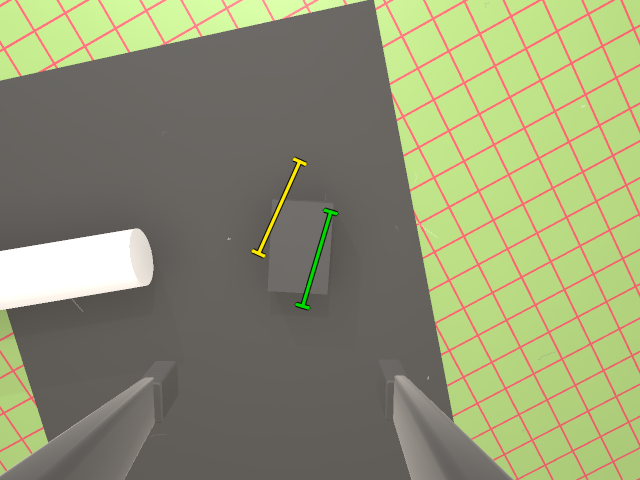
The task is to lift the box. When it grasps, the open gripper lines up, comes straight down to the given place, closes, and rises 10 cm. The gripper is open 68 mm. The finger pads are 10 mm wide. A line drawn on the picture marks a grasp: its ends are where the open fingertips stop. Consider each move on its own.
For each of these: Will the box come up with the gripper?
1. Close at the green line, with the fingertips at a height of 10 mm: No
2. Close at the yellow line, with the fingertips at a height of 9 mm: No
